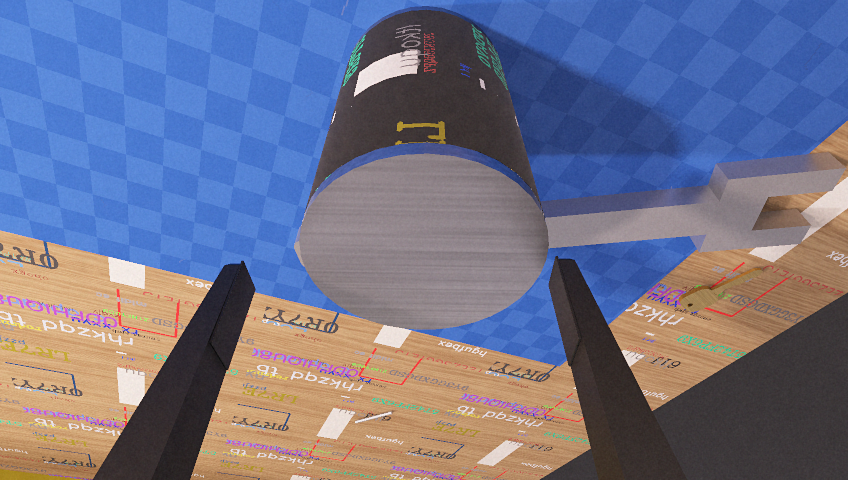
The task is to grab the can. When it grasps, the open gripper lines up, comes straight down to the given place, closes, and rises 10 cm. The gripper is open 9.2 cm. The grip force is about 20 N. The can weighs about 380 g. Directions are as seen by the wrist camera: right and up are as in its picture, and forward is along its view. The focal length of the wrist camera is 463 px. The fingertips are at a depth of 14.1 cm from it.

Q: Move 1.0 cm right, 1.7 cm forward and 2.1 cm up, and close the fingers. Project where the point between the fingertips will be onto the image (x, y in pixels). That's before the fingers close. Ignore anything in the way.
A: [431, 207]

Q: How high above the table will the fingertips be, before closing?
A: 8.5 cm

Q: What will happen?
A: It's held firmly, and lifts cleanly.
